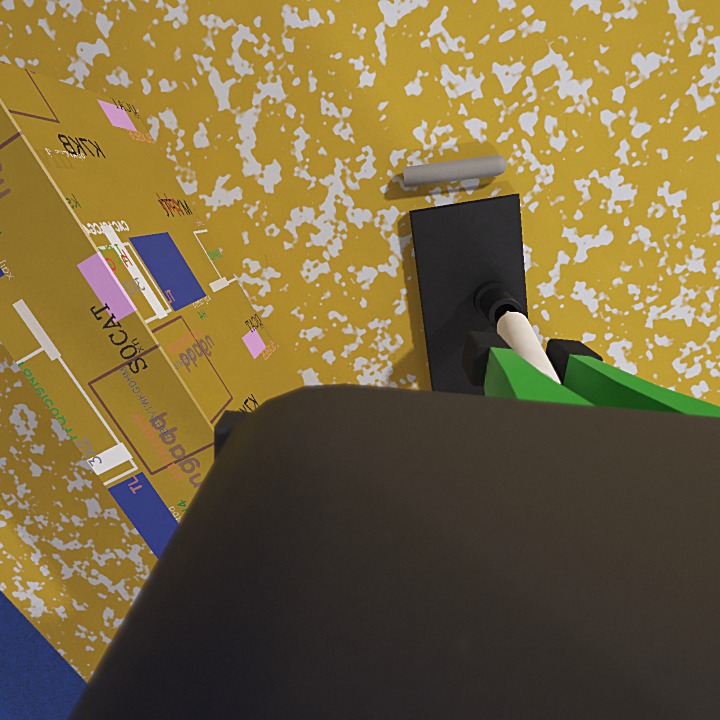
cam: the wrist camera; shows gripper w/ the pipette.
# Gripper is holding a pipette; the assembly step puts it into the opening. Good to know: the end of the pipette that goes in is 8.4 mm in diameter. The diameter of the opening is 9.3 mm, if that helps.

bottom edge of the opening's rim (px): (505, 326)
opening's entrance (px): (506, 315)
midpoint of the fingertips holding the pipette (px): (520, 354)
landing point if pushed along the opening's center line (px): (507, 313)
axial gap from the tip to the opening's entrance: 0.2 mm
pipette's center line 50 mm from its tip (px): (518, 343)
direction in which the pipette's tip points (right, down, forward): [0.19, -0.27, 0.94]
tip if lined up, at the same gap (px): (506, 315)
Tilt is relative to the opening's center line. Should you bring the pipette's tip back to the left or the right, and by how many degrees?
The left, 6°
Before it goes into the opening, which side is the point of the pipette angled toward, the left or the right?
It's angled toward the right.
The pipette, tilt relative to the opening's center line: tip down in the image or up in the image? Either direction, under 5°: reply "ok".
ok
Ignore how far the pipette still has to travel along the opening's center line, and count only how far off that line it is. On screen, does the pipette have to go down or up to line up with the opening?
Down
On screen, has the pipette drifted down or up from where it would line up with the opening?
Up
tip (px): (507, 313)
